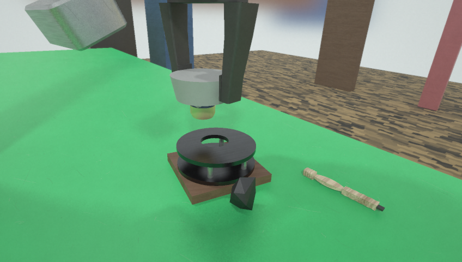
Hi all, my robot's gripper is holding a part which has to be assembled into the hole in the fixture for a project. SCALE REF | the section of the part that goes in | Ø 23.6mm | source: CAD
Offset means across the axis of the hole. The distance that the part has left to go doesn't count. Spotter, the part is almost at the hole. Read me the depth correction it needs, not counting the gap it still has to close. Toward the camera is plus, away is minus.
+12.1 mm
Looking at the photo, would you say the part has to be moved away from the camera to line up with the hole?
No
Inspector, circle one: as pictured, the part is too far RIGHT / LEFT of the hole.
Left
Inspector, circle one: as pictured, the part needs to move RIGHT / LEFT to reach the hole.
Right
